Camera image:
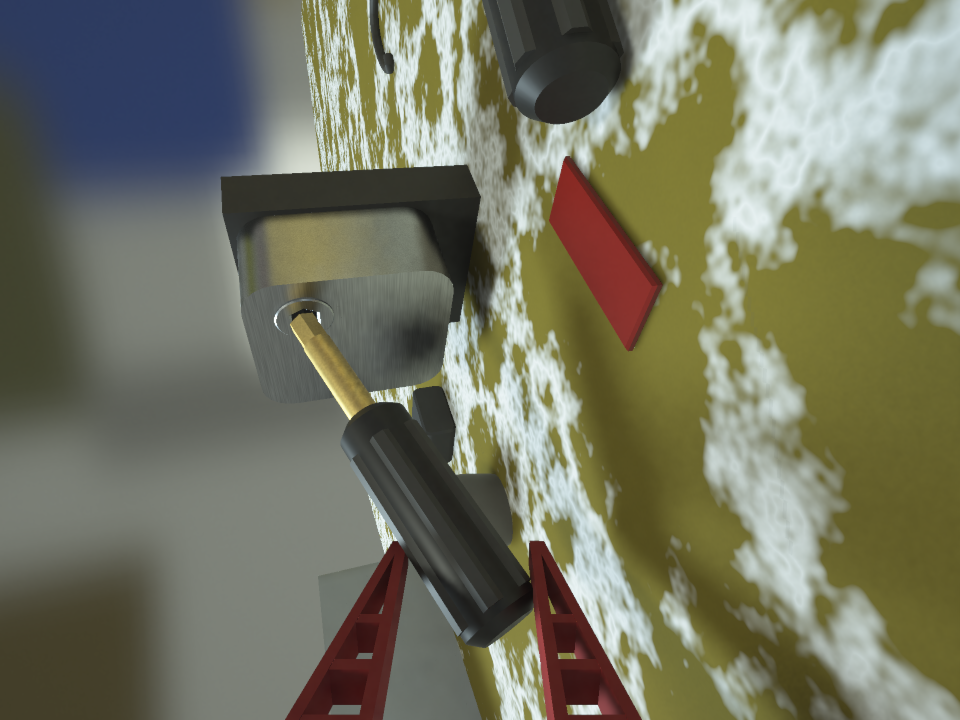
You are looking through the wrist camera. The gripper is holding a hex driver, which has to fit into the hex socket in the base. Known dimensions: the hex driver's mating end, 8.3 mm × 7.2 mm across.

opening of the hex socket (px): [305, 319]
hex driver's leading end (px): [302, 321]
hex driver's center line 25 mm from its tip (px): [342, 381]
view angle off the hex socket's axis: 48.9°
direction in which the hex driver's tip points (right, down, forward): [-0.58, -0.70, 0.42]
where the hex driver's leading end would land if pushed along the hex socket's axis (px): [301, 317]
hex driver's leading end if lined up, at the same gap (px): [305, 323]

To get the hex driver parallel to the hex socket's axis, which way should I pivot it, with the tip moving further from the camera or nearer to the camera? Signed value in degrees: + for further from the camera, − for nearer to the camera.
0.3

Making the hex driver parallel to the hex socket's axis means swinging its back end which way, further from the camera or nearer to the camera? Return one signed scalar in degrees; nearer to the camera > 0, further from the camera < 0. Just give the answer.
0.3

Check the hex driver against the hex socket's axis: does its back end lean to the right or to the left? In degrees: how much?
20.0° right

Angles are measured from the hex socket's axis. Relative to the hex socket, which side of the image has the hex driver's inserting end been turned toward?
Left

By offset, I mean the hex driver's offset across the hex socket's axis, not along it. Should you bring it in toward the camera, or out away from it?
Out away from it

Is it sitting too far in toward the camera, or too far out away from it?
Too far in toward the camera

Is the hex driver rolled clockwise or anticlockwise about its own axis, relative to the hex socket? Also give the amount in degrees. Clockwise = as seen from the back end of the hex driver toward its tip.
7.8° anticlockwise

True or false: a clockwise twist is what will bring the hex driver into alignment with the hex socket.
True
